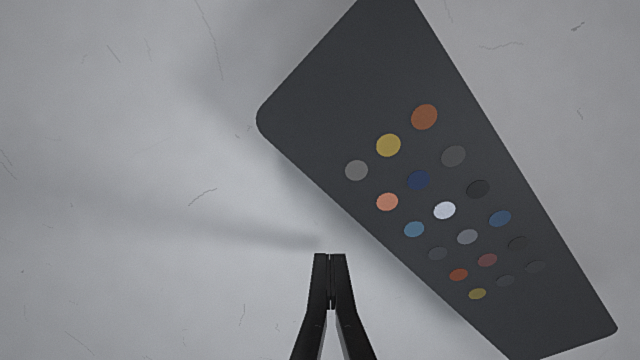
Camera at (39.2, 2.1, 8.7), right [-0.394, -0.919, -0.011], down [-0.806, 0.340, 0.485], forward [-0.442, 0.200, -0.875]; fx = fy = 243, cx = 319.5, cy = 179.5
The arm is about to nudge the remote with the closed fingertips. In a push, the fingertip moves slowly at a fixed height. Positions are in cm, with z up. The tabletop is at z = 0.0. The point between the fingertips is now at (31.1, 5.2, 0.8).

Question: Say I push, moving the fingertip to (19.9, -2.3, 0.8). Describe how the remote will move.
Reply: It slides along with almost no turn.
